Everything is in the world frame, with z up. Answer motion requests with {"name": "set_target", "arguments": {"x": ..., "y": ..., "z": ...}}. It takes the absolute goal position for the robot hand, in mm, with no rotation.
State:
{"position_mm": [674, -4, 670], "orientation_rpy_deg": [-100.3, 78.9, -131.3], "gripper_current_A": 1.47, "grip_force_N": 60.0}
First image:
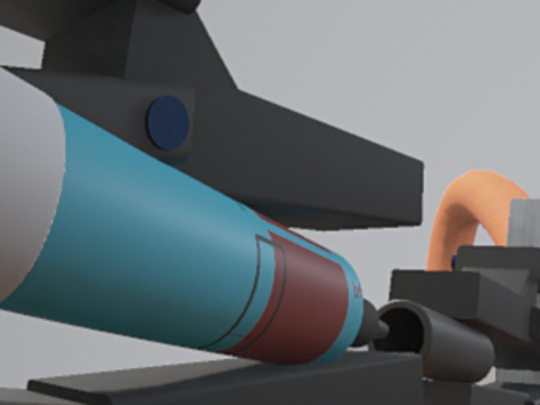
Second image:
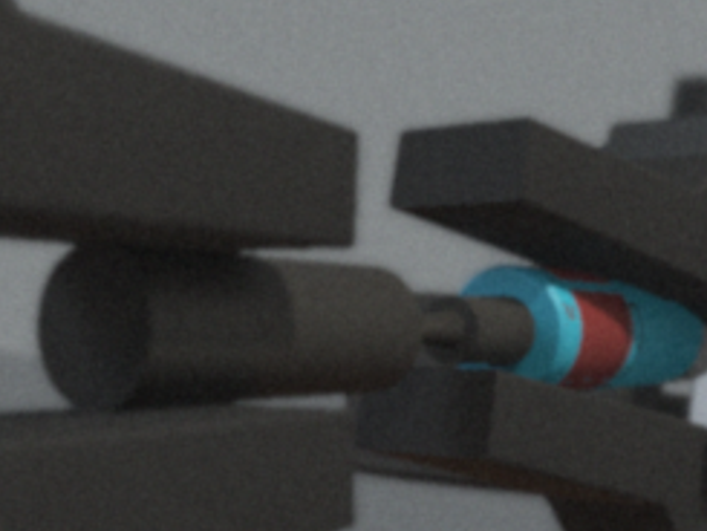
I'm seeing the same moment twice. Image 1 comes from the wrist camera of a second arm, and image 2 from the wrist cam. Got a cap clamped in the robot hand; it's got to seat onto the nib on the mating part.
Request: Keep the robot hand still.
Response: {"name": "set_target", "arguments": {"x": 674, "y": -4, "z": 670}}
